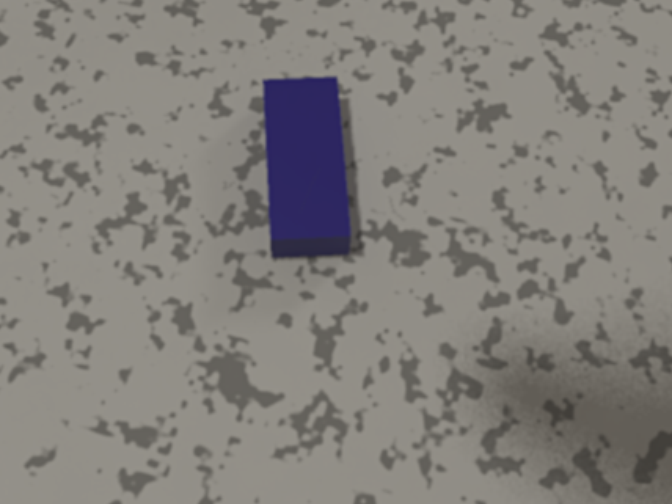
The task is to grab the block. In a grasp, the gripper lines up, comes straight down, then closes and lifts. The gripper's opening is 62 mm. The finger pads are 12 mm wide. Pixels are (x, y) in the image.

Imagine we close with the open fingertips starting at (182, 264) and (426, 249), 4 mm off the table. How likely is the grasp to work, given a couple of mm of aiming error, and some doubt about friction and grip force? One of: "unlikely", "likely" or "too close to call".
likely
